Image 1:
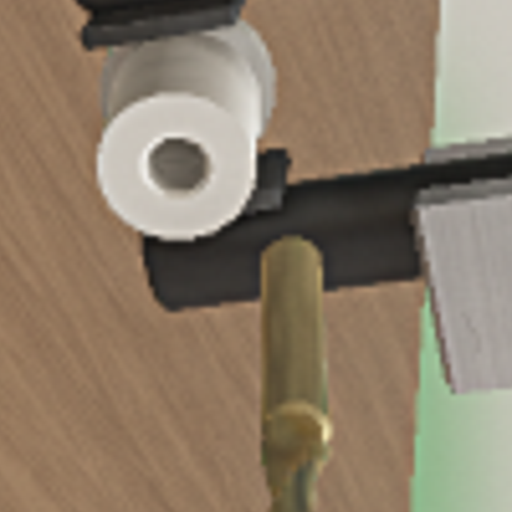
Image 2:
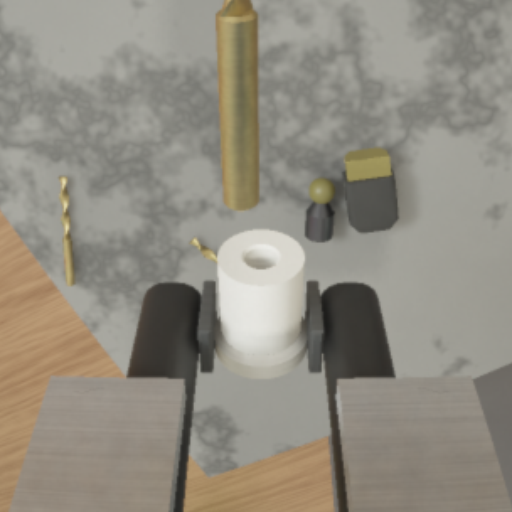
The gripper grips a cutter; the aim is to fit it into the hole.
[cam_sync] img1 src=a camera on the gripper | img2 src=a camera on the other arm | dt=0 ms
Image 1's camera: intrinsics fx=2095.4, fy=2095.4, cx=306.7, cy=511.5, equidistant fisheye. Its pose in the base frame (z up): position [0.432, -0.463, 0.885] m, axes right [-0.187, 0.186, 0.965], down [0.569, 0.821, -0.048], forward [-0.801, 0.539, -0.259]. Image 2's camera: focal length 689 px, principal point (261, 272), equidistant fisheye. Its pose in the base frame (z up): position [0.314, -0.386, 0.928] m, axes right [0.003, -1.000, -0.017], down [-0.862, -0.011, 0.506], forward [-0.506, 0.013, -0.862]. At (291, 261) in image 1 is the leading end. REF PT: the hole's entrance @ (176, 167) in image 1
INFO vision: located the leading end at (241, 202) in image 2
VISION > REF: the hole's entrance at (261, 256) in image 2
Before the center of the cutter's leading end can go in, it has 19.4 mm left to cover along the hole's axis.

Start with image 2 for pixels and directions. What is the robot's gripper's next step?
Shift the cutter 3.0 mm to the right and 10.8 mm away from the viewer. Then slide it straight in.
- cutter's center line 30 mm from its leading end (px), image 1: (295, 437)
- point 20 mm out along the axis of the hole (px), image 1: (163, 259)
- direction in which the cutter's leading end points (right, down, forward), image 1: [-0.02, -0.55, 0.84]
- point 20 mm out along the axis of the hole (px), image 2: (261, 159)
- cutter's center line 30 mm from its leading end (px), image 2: (236, 7)
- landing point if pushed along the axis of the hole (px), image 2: (243, 299)
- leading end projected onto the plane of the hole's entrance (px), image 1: (292, 172)
